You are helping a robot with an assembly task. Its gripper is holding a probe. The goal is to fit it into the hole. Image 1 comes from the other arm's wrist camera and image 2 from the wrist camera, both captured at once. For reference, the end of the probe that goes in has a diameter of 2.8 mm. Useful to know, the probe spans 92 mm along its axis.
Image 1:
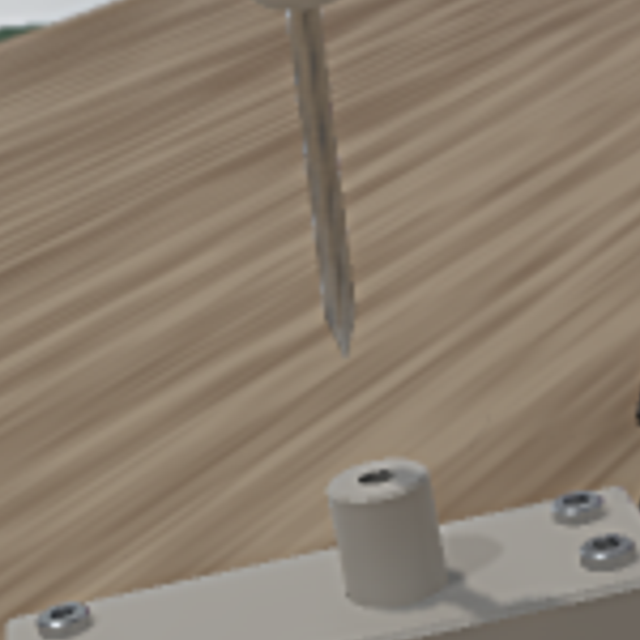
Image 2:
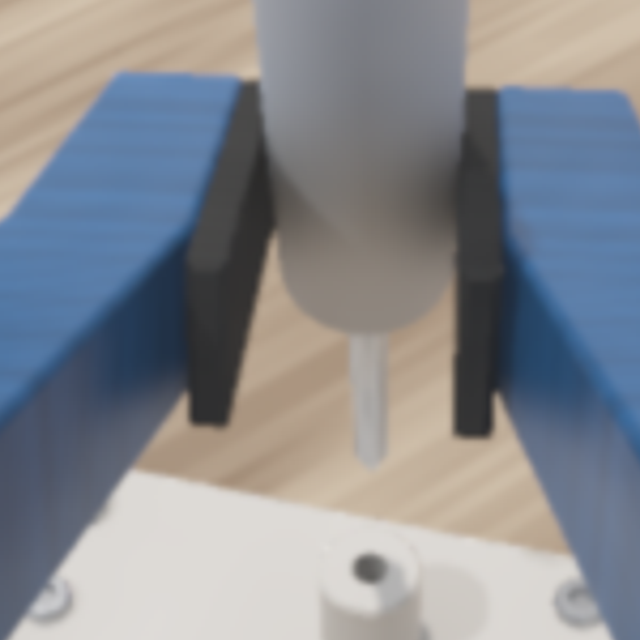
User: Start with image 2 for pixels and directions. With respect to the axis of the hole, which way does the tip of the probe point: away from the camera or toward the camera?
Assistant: Away
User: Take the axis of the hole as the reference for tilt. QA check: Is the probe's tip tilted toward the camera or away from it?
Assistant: The tip is tilted 12° away from the camera.
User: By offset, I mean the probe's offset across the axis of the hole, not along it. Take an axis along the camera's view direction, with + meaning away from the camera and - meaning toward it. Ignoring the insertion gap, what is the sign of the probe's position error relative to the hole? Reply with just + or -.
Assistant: +
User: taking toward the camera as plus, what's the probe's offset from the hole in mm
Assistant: -3.0 mm
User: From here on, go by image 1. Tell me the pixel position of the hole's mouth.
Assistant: (377, 477)
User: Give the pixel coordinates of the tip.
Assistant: (345, 356)
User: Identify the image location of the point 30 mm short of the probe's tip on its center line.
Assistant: (306, 32)
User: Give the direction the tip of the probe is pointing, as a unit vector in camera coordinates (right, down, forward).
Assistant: [0.11, 0.91, 0.40]
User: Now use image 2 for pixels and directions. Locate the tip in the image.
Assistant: (372, 469)
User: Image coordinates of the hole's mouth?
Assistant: (369, 568)
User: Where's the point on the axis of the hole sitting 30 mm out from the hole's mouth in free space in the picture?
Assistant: (369, 344)
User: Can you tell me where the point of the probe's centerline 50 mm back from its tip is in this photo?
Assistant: (363, 135)
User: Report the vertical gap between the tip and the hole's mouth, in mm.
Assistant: 10.2 mm
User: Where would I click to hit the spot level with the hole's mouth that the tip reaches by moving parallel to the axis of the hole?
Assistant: (372, 538)
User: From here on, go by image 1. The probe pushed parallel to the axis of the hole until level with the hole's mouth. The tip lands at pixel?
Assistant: (366, 467)
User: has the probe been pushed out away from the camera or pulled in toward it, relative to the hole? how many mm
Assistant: pushed out away from the camera, 3.0 mm
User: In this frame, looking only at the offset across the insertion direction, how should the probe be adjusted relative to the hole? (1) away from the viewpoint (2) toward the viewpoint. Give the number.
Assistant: 2
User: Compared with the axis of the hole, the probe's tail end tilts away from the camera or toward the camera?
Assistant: Toward
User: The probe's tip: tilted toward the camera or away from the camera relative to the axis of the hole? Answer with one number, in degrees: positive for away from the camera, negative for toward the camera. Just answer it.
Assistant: 12
